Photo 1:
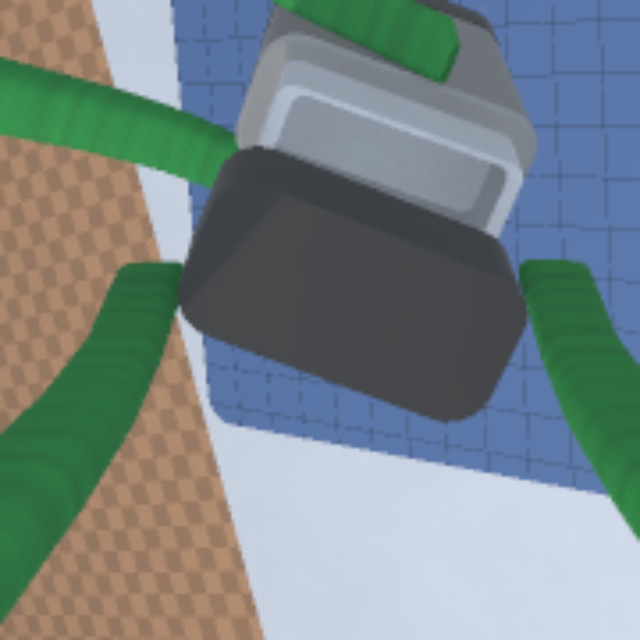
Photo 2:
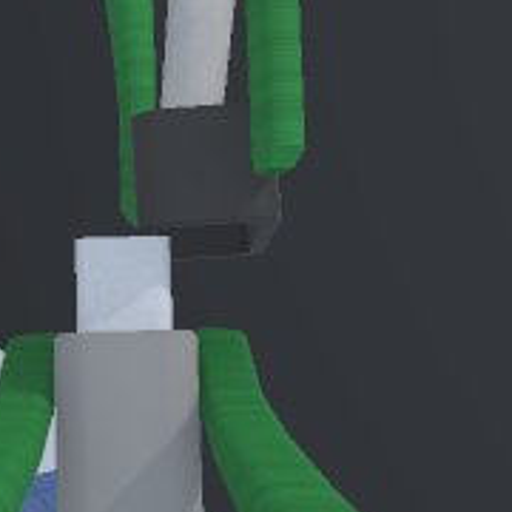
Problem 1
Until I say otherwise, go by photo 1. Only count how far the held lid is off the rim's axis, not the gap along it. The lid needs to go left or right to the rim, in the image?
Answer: Right
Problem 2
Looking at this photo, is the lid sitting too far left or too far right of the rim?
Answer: It's sitting too far left.
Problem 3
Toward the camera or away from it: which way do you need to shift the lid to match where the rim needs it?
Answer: Toward
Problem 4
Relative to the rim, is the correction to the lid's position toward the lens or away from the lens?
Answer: Toward the lens
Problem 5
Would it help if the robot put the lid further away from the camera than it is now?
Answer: No
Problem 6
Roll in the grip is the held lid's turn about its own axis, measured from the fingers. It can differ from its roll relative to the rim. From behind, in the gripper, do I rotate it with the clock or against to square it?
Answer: against
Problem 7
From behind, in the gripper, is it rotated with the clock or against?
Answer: with
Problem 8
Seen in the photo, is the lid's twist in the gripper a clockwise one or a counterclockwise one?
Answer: It's a clockwise twist.
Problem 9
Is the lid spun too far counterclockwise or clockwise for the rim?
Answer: Clockwise
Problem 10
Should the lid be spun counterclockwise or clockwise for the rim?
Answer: Counterclockwise
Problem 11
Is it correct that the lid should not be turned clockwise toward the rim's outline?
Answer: Yes
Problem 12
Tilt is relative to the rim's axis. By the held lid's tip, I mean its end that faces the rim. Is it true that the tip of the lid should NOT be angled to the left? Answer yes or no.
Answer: yes
